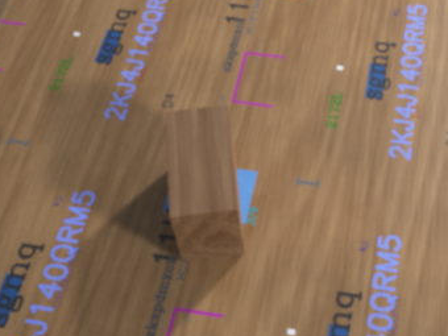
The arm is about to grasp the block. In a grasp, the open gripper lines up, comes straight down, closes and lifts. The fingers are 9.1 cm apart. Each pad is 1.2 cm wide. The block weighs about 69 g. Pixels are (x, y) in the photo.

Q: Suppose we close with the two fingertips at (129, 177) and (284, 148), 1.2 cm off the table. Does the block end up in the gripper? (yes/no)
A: yes
